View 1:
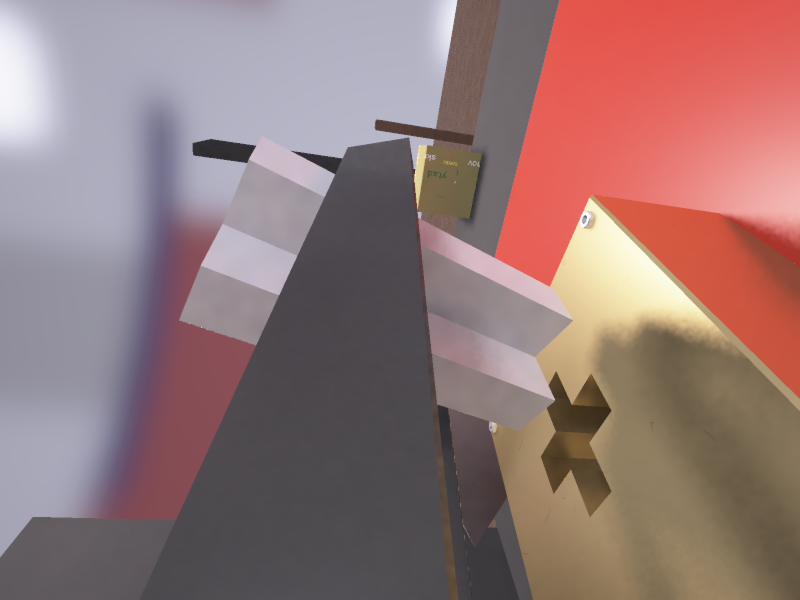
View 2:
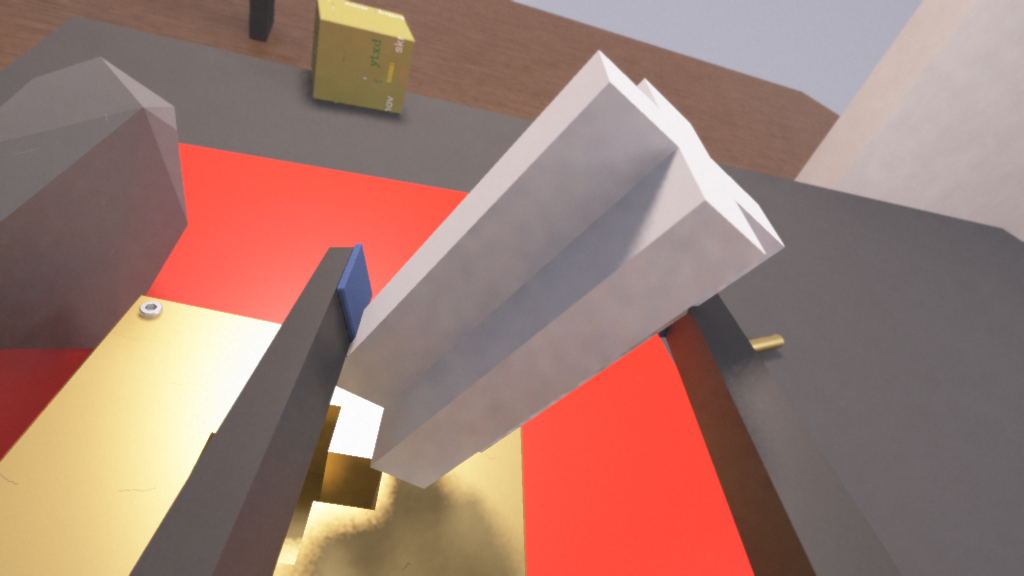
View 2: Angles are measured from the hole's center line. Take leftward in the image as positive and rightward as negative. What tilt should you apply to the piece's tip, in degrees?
-22°
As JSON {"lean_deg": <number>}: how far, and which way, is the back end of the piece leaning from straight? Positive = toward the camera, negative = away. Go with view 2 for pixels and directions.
{"lean_deg": 4}
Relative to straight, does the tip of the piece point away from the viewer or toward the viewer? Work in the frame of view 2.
away
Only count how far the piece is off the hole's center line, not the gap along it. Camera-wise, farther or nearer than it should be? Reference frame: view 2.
Farther
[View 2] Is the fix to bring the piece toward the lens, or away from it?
Toward the lens, 7.3 mm.
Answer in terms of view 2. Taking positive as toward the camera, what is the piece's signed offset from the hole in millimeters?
-7.3 mm
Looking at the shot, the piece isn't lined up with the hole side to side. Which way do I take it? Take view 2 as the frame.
Left
